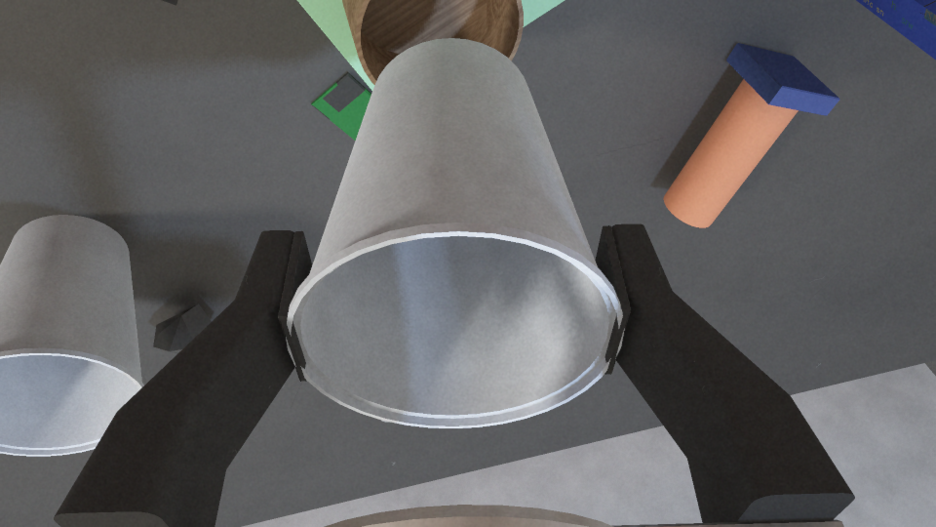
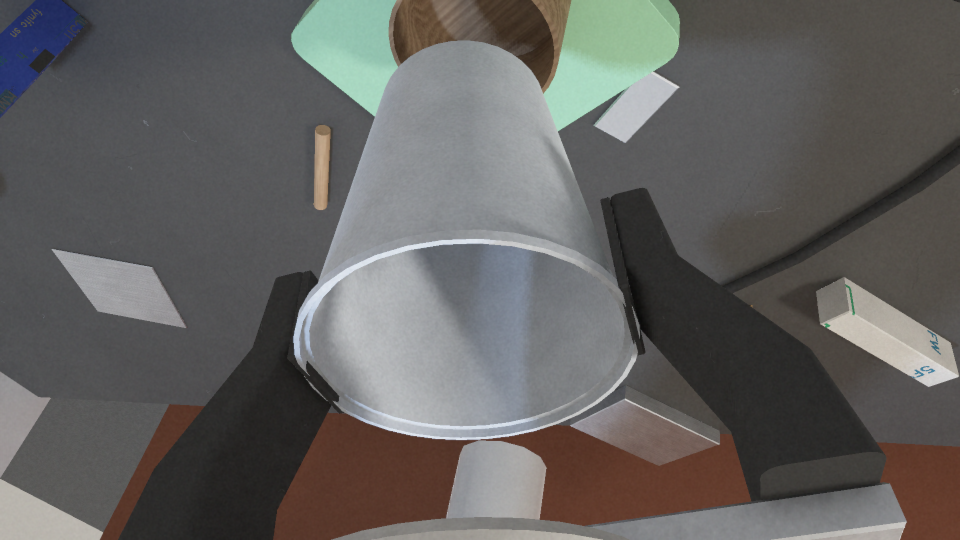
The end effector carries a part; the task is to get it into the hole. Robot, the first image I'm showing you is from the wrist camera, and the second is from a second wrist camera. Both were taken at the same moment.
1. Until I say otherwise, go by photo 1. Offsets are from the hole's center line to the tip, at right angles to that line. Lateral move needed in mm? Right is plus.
6.1 mm
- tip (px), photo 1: (451, 111)
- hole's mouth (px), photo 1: (441, 35)
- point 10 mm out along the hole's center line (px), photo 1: (449, 52)
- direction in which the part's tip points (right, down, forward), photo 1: [-0.03, -0.75, 0.66]
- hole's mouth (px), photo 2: (472, 49)
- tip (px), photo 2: (463, 114)
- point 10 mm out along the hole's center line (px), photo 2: (465, 69)
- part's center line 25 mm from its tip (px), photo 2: (464, 178)
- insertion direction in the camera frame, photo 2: [0.19, -0.78, 0.60]
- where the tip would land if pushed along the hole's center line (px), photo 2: (487, 38)
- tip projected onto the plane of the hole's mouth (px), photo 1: (423, 45)
